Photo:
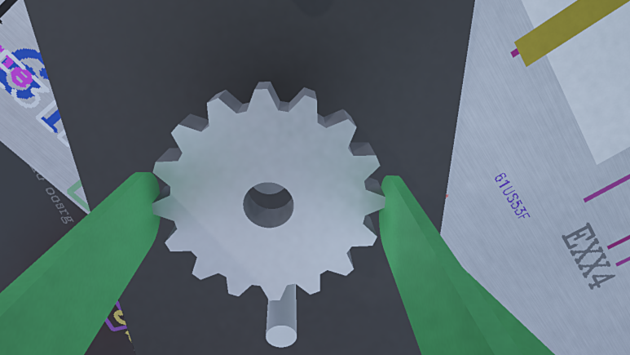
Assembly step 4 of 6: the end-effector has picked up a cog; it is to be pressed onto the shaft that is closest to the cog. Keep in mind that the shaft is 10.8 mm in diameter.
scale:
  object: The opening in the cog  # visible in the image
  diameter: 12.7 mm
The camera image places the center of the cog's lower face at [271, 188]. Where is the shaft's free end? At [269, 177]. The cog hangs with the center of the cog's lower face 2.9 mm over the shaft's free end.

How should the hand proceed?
Tilt the cog's rear end 5 degrees away from the camera, pivoting on its leading end. Move the cog 0.9 mm left and 1.7 mm towards the camera. Then push it straight on.
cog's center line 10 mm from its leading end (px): [268, 205]
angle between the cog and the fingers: 0 degrees
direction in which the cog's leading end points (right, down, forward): [0.00, -0.34, 0.94]
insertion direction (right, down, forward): [-0.02, -0.42, 0.91]
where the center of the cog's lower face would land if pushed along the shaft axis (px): [271, 183]
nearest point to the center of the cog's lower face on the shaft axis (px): [268, 182]
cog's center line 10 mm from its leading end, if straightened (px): [269, 208]
